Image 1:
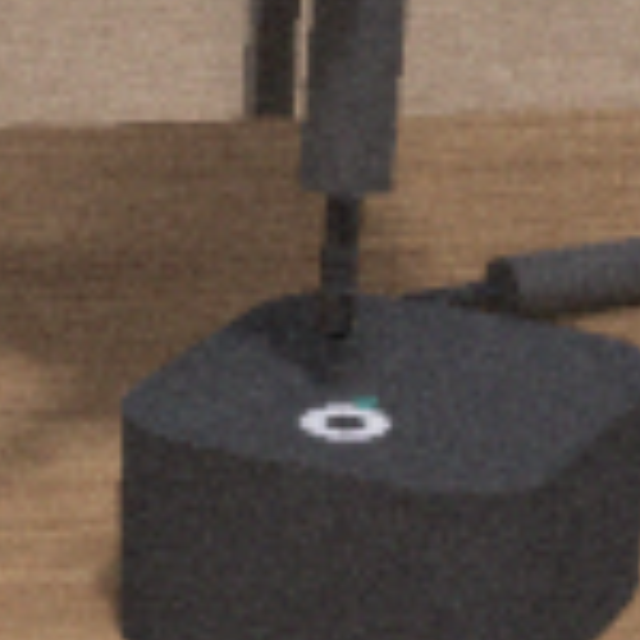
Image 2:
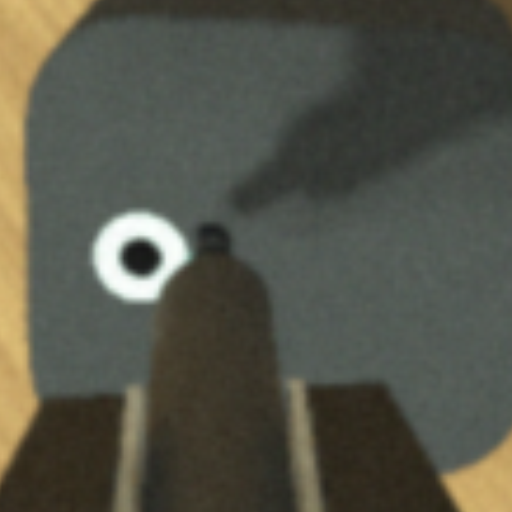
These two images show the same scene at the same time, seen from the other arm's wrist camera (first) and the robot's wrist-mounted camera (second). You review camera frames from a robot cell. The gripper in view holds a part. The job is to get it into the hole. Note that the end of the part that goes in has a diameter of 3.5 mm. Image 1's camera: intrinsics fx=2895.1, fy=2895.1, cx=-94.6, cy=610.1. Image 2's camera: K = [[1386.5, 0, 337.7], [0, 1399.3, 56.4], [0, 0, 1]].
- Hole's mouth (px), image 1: (345, 423)
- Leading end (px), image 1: (334, 335)
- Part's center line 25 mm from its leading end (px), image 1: (353, 68)
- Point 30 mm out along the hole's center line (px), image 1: (362, 106)
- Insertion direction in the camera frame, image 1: [0.01, 0.91, 0.42]
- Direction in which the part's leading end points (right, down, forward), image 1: [-0.03, 0.95, 0.32]
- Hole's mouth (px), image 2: (140, 257)
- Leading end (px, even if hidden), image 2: (211, 239)
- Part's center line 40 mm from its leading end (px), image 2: (218, 500)
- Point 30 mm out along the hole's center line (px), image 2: (73, 434)
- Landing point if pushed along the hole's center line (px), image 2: (217, 214)
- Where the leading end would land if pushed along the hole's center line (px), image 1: (331, 392)
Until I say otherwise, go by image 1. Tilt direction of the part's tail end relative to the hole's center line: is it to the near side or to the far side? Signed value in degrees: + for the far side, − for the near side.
6.6
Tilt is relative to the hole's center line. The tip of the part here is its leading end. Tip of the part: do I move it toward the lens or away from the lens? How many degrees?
Away from the lens, 6.6°
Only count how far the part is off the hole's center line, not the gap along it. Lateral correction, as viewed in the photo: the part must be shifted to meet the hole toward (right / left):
Right
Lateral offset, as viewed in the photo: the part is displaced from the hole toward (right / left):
Left
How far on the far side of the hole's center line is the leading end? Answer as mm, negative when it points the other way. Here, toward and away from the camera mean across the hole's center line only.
8
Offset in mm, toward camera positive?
-8 mm
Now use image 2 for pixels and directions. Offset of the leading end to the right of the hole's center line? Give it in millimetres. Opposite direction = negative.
5
